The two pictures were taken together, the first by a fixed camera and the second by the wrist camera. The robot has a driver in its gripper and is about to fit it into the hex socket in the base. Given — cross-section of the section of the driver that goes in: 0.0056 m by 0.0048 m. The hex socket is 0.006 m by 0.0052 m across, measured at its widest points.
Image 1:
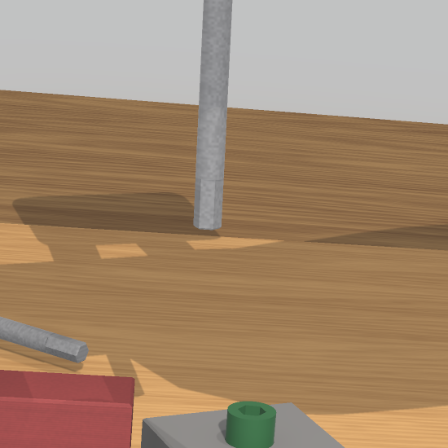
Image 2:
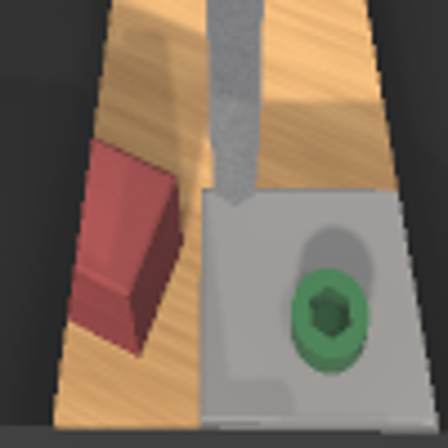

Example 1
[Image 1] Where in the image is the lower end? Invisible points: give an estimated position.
[207, 227]
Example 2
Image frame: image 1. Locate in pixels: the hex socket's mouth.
[251, 410]
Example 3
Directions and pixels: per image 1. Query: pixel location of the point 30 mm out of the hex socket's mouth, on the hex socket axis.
[263, 272]
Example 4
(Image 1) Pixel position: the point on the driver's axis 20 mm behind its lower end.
[212, 127]
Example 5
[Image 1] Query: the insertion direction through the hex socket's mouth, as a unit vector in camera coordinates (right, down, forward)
[-0.08, 0.96, 0.27]
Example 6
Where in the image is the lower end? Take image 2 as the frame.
[234, 181]
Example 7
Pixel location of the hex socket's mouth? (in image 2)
[330, 312]
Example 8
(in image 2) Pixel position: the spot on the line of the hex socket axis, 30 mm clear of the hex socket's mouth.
[339, 231]
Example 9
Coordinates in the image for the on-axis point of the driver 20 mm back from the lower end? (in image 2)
[234, 93]
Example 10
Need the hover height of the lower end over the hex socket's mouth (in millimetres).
39 mm
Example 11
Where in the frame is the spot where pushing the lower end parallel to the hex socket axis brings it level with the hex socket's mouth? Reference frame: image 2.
[237, 293]
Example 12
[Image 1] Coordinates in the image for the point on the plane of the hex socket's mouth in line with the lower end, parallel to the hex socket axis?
[193, 412]
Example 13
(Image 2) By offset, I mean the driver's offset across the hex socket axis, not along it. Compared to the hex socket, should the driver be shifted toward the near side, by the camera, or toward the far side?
Toward the near side, 1 mm.
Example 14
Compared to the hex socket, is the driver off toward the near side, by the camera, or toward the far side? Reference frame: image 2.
Toward the far side, 1 mm.
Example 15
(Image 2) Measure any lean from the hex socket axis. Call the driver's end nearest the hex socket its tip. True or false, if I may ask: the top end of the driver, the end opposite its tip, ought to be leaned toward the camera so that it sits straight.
True
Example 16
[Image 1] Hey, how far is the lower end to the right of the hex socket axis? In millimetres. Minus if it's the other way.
-12
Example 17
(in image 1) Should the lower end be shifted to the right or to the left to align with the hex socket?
Right
